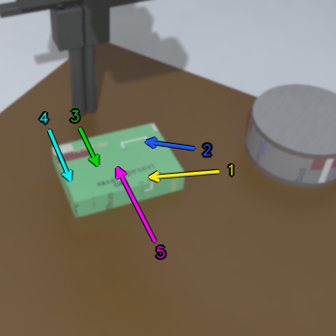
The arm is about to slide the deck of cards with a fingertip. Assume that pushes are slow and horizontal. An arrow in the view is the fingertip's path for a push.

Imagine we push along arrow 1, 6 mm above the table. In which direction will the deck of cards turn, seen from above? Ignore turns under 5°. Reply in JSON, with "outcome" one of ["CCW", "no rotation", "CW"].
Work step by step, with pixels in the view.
The push goes from (218, 171) to (150, 177).
In the view, it goes mostly left.
The center of mass is at (116, 167).
The push's line passes below the center of mass.
Pushing left, below the center of mass, turns it clockwise.
Answer: {"outcome": "CW"}
